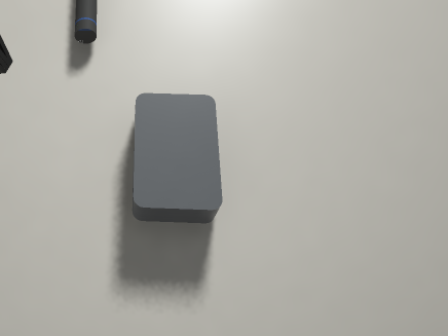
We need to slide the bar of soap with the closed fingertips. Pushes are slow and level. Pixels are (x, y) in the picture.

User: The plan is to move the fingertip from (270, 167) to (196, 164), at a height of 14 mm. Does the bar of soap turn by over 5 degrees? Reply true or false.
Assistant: true
